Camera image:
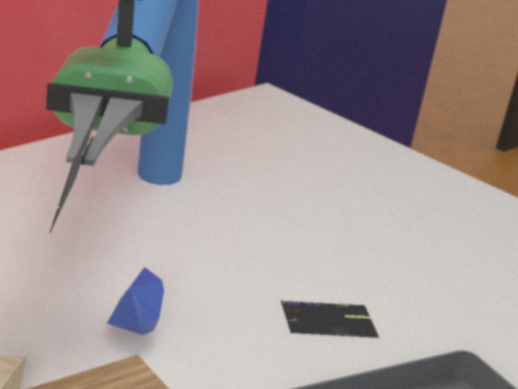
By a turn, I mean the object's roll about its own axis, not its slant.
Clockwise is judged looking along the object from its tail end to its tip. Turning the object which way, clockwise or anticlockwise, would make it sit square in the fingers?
Clockwise
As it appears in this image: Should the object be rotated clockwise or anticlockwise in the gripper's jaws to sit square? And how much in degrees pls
13° anticlockwise
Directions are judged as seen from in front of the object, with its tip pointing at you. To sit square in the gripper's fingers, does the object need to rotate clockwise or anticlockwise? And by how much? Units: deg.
13° anticlockwise
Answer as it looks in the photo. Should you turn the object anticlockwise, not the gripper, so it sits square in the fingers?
Yes
